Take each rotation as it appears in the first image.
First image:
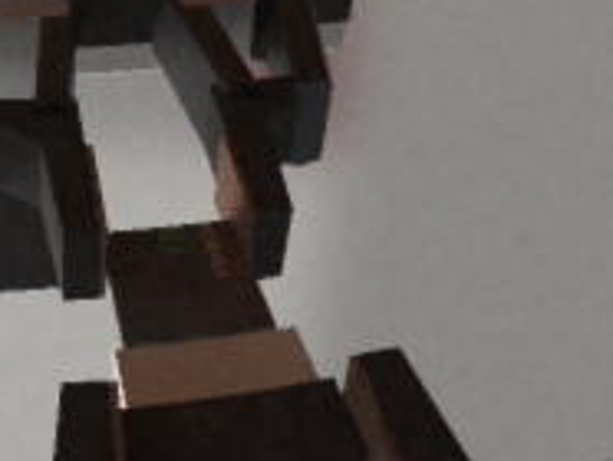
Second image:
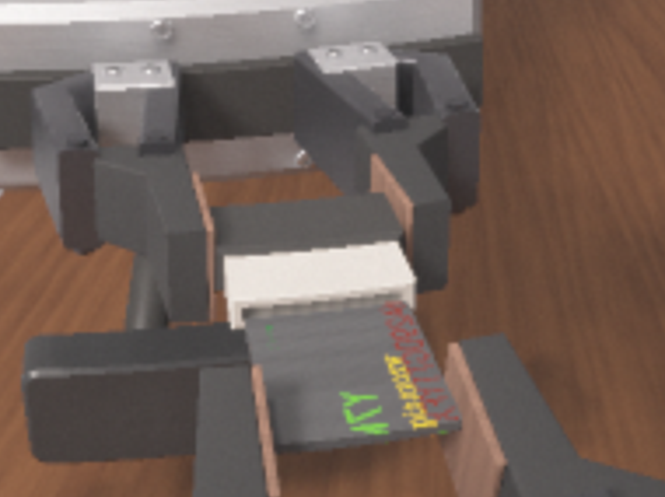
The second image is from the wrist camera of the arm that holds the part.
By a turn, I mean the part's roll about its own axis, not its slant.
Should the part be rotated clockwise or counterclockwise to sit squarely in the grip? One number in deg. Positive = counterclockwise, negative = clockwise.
0
